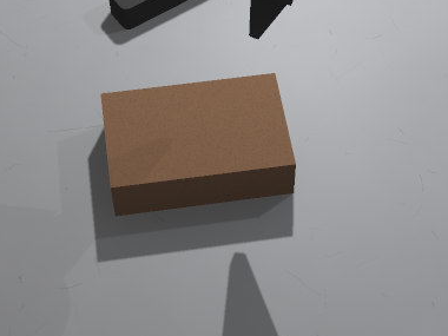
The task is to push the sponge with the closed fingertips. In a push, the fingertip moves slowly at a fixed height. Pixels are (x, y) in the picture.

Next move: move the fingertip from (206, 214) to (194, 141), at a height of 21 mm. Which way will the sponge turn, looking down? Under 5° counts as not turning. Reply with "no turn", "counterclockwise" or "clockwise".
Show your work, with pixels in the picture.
In the picture, it goes mostly up.
The center of mass is at (196, 143). Projected to the push's height, it's at (196, 137).
The push's line passes through the center of mass.
Pushing up, through the center of mass, slides it with almost no turn.
Answer: no turn
